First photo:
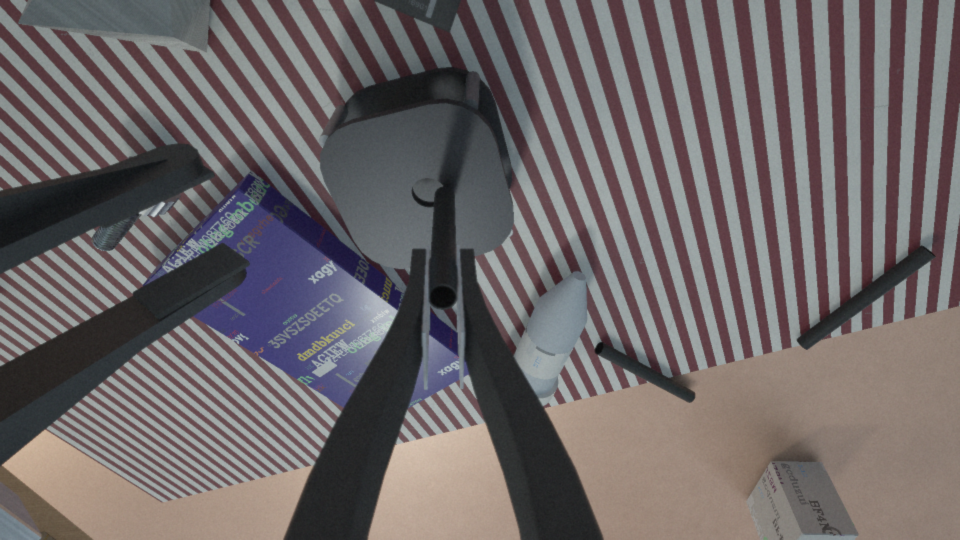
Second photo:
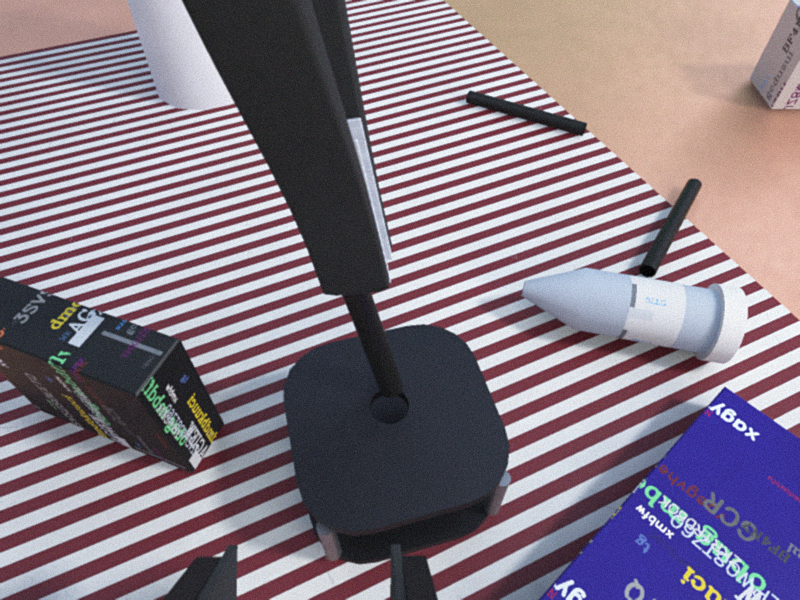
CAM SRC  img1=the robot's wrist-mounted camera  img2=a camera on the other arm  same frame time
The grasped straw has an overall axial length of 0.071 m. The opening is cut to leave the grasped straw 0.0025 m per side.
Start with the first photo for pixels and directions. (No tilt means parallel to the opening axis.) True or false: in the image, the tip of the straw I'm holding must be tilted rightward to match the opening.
True
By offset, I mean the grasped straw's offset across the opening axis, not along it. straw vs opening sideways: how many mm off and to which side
5.9 mm, right
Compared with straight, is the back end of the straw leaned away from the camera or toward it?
Toward the camera
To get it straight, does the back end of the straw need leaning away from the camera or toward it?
Away from the camera
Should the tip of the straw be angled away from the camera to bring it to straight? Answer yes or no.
no
